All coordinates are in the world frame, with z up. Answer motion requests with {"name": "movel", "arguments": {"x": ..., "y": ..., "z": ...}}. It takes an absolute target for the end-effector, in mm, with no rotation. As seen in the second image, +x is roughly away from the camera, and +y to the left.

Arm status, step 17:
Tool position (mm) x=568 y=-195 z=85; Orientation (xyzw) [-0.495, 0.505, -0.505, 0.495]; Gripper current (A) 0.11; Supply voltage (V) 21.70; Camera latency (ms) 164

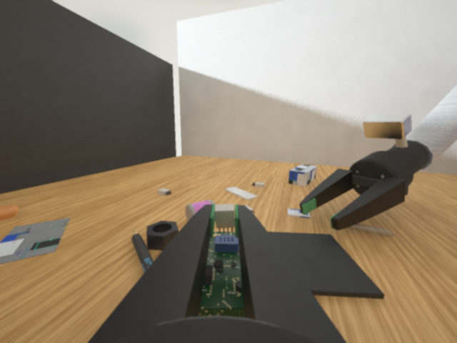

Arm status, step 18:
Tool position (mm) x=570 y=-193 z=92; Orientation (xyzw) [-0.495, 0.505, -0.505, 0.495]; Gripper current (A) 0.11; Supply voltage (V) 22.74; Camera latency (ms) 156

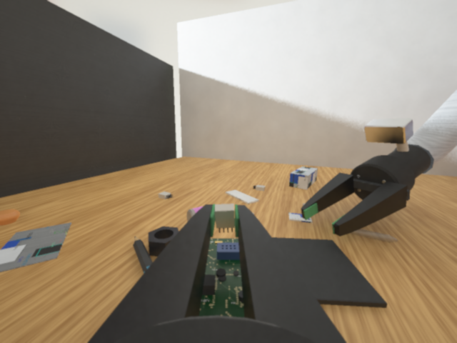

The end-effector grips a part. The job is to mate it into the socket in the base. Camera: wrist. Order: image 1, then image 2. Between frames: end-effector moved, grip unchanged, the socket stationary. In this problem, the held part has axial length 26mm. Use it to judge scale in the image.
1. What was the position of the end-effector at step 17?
x=568 y=-195 z=85
